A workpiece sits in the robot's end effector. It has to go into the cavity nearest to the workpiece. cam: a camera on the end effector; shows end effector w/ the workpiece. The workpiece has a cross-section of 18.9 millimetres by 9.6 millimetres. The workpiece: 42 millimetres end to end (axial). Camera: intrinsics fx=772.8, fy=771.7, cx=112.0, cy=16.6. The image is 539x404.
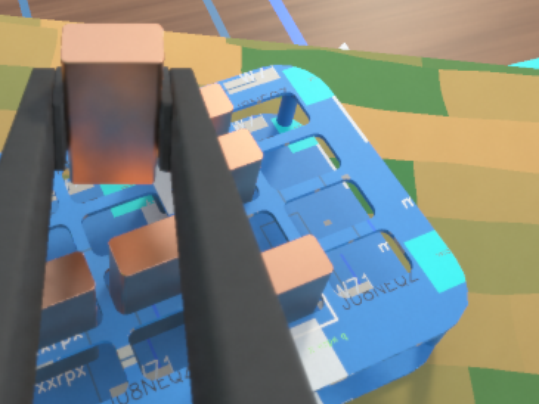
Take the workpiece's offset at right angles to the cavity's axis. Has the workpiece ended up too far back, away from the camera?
No
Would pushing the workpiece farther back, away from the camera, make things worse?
No
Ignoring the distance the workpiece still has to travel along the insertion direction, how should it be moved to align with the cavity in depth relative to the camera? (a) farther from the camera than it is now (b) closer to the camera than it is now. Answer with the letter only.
a
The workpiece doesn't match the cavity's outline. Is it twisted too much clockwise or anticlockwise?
clockwise
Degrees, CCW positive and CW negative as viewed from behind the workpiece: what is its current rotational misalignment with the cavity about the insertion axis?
-21.6°
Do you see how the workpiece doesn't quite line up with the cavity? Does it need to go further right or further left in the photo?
It needs to go further right.
